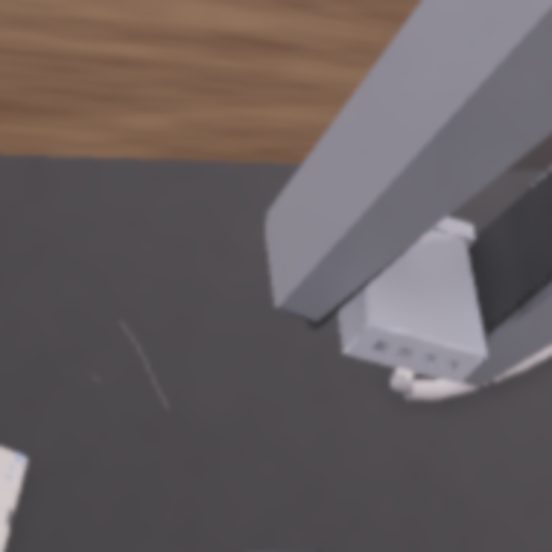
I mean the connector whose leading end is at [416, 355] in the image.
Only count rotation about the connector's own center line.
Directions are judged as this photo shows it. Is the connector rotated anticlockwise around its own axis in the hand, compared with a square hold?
yes
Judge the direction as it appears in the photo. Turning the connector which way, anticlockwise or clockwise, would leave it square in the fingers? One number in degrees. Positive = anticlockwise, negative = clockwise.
-9
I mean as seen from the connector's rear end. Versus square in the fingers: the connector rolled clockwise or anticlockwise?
clockwise
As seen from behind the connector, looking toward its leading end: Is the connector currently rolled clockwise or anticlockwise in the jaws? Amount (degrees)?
clockwise, 9°
